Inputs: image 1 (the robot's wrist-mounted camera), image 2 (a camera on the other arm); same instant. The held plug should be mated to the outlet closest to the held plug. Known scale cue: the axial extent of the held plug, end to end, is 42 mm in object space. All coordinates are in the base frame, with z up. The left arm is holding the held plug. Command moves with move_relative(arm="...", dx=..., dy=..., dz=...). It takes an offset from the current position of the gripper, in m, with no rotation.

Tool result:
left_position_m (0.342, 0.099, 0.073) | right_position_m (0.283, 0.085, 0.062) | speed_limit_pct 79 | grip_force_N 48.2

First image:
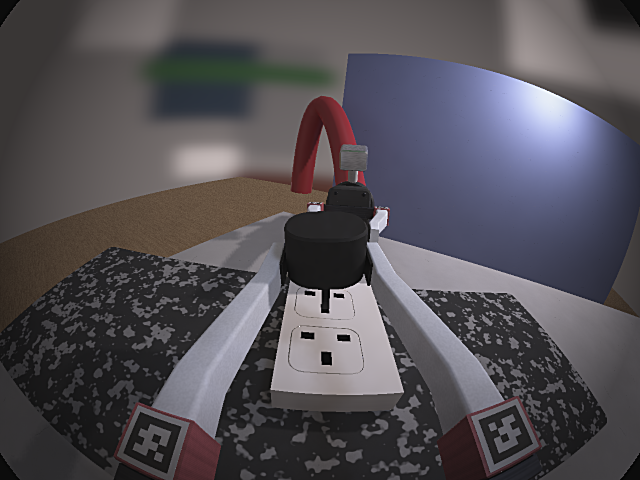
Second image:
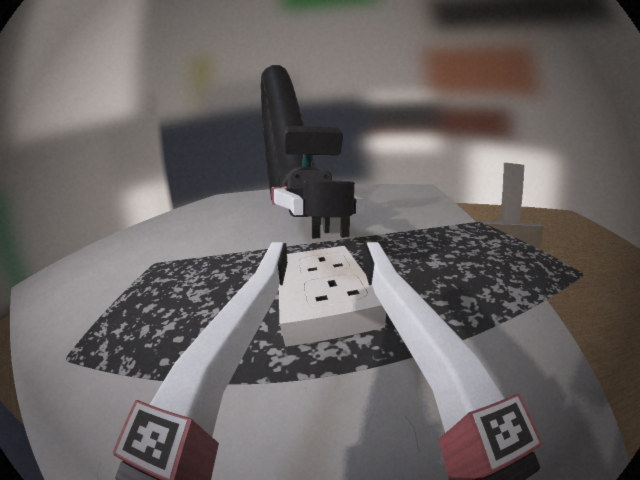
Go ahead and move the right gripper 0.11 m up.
move_relative(arm="right", dx=0.000, dy=0.000, dz=0.110)
